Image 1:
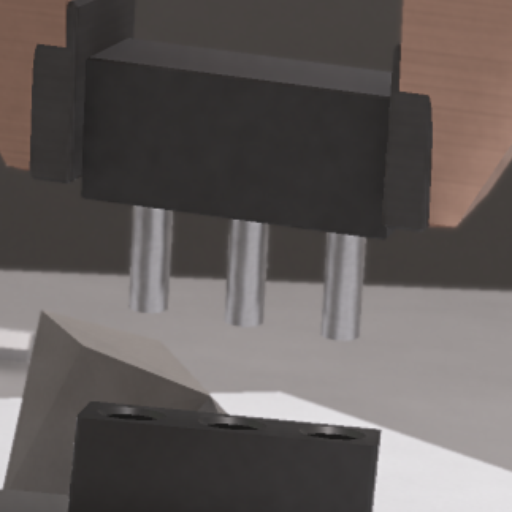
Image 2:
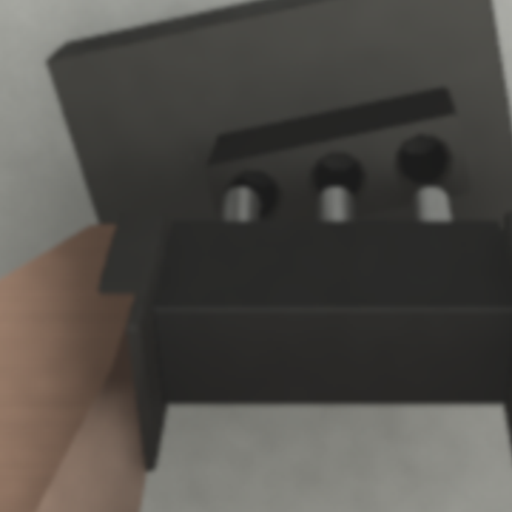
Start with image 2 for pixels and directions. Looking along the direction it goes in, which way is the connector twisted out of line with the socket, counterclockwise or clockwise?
It's twisted 12° clockwise out of line.

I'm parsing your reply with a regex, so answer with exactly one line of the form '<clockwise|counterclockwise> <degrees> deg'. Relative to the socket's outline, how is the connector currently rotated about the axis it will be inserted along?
clockwise 12 deg

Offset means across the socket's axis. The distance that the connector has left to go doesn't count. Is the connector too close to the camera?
Yes.

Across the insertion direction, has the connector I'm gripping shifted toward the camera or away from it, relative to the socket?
It has shifted toward the camera.

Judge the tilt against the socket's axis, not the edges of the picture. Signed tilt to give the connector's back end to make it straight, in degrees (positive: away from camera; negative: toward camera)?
-11°
